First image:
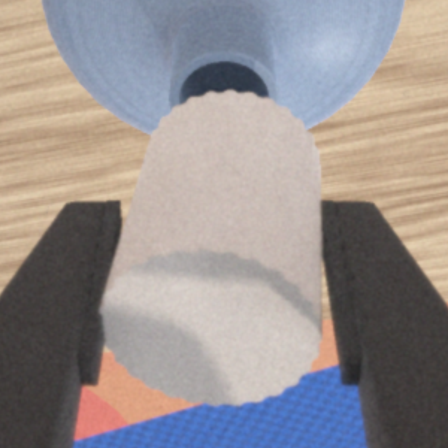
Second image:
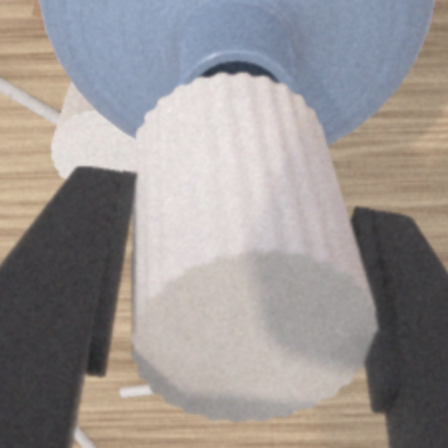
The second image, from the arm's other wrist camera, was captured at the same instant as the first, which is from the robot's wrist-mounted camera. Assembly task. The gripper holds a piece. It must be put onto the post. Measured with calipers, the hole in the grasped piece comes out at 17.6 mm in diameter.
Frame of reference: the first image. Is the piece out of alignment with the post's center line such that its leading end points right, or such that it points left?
Right

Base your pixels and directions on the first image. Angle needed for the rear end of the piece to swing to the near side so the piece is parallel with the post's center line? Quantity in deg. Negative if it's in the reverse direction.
-1

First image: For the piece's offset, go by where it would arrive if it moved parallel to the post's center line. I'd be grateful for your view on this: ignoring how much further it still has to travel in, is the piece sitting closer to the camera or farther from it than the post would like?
farther

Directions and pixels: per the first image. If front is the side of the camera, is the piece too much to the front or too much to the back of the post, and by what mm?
Too much to the back, 1.1 mm.

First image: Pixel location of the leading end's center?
[233, 165]

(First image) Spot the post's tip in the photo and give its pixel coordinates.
[224, 100]

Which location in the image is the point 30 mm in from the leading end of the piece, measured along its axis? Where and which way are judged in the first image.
[209, 332]

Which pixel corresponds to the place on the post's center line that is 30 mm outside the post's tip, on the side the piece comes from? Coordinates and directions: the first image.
[225, 238]

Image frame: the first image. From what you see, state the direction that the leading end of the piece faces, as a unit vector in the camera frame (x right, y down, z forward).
[0.09, -0.57, 0.82]

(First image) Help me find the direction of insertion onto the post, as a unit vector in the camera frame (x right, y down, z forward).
[0.00, -0.59, 0.81]

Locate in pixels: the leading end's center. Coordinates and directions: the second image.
[229, 155]

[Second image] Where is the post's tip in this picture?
[237, 104]

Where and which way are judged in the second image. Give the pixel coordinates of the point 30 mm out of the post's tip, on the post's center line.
[236, 246]

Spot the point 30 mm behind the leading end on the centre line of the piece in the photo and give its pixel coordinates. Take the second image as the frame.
[255, 341]

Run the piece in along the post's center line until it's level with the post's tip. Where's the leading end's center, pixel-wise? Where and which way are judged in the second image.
[230, 96]

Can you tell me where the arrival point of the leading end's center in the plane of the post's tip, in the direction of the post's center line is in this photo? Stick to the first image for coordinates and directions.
[231, 107]

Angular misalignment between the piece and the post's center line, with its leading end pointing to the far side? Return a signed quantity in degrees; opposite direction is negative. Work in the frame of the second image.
-2

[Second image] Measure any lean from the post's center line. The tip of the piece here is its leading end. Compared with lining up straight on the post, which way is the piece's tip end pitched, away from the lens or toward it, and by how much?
Toward the lens, 2°

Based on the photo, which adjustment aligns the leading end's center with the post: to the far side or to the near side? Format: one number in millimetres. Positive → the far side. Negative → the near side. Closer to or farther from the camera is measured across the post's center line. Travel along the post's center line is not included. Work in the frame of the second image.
1.3

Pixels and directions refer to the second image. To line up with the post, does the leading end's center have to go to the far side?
Yes
